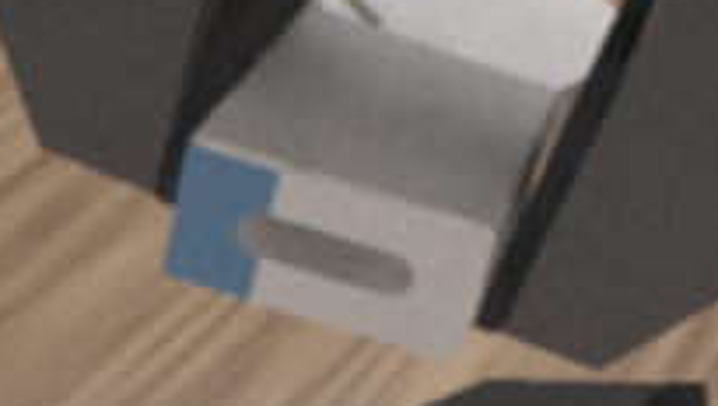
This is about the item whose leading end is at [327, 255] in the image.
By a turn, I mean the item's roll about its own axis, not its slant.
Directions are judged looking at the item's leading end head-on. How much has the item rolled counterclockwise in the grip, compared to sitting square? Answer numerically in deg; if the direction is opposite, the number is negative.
+5.5
